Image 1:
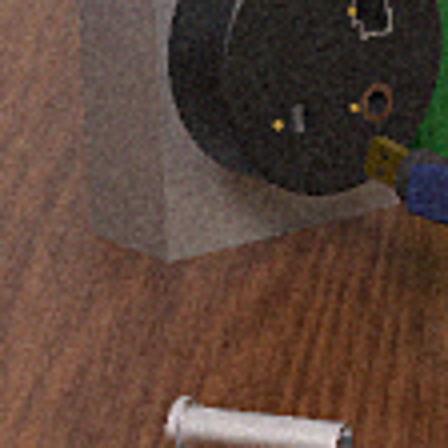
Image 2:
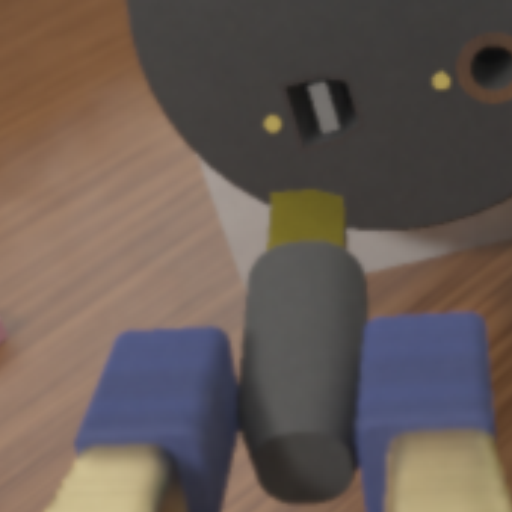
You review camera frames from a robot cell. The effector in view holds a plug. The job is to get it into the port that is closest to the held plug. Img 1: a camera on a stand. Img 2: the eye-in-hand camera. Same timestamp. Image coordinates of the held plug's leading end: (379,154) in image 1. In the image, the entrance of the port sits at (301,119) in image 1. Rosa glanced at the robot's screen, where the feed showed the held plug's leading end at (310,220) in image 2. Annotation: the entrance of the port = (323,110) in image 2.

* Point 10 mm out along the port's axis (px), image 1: (328,128)
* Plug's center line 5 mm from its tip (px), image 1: (393,162)
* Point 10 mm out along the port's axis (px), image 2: (317,138)
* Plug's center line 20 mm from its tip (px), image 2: (306,340)
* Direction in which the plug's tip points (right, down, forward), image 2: [-0.10, -0.59, 0.80]
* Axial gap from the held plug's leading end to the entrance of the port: 27.6 mm
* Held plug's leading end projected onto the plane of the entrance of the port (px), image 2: (329,128)
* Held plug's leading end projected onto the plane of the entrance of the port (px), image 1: (301,130)
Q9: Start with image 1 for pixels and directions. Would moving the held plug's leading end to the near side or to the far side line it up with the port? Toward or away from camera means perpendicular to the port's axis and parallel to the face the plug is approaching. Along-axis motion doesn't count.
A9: Near side
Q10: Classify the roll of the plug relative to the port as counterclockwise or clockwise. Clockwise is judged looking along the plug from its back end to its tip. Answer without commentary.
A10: Clockwise
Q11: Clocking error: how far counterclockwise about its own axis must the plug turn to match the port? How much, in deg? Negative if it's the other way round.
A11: +11
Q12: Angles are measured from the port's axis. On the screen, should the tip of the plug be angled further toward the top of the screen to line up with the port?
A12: No
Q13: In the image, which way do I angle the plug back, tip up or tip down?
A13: Tip down
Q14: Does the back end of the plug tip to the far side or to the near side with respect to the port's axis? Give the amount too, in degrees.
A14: 5° to the far side
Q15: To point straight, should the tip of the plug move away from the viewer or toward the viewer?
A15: away
